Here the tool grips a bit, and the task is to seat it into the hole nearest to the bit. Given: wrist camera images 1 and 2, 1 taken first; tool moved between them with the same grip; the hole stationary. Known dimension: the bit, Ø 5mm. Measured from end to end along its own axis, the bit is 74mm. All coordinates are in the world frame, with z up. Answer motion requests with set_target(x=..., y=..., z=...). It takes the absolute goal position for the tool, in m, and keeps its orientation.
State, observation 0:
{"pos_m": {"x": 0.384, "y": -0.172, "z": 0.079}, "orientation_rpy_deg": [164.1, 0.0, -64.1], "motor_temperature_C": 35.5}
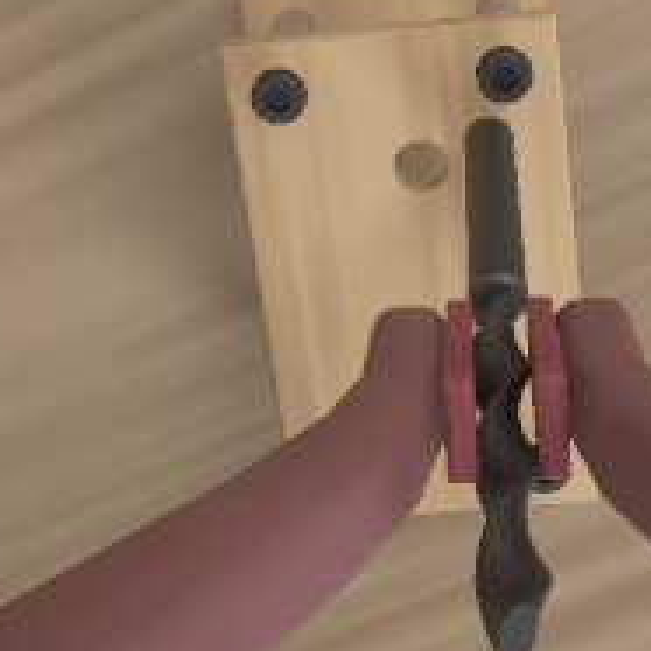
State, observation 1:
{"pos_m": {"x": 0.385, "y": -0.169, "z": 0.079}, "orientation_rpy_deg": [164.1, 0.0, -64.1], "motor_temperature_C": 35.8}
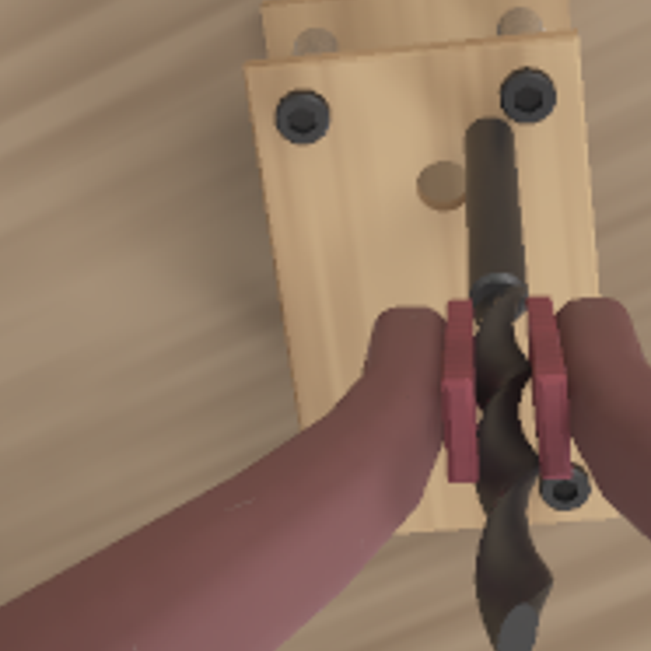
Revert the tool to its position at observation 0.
set_target(x=0.384, y=-0.172, z=0.079)
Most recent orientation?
[164.1, 0.0, -64.1]
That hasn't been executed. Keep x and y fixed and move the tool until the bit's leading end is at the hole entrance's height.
set_target(x=0.385, y=-0.169, z=0.078)
